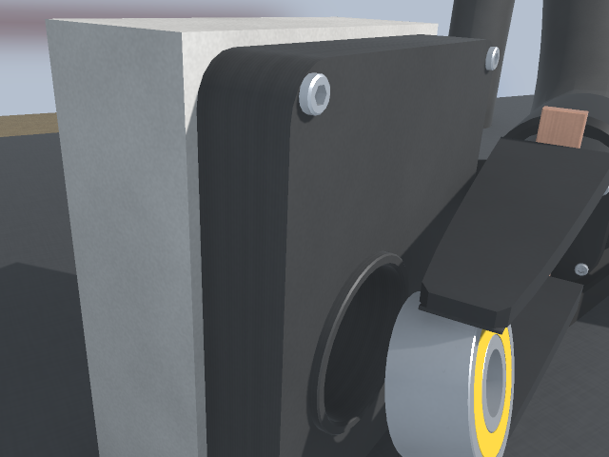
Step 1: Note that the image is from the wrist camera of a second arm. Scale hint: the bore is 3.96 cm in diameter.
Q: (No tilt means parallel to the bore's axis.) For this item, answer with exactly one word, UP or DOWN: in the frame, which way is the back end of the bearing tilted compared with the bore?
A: UP
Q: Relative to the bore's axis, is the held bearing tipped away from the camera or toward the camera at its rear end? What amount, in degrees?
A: Toward, 6.1 degrees
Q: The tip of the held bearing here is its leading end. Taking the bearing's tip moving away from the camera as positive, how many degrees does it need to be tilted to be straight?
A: -6.1°
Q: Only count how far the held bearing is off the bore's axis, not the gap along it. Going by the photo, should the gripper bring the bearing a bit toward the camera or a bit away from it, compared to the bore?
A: A bit toward the camera, 4.9 mm.
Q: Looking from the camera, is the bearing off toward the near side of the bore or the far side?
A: Far side
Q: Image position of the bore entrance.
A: (369, 344)
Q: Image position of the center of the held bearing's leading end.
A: (418, 372)
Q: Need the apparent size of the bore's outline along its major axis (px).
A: 165 px
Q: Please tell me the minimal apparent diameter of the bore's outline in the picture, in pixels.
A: 58 px
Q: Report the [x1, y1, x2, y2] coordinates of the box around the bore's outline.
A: [325, 266, 404, 423]
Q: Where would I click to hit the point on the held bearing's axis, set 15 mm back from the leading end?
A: (482, 381)
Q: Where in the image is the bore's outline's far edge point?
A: (392, 354)
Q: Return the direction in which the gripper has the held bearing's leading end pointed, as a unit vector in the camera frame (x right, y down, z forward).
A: [-0.84, 0.01, 0.54]
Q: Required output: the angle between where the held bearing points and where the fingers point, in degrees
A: 90.4 degrees
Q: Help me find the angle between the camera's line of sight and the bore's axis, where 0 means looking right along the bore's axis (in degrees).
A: 69.6 degrees
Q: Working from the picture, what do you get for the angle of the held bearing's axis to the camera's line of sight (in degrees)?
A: 69.4 degrees
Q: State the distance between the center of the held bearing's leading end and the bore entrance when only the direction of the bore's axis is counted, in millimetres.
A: 12.4 mm
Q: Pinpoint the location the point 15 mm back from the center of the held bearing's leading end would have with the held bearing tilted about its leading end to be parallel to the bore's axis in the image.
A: (480, 397)
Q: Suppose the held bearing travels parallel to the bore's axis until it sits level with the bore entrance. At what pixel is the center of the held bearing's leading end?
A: (372, 354)
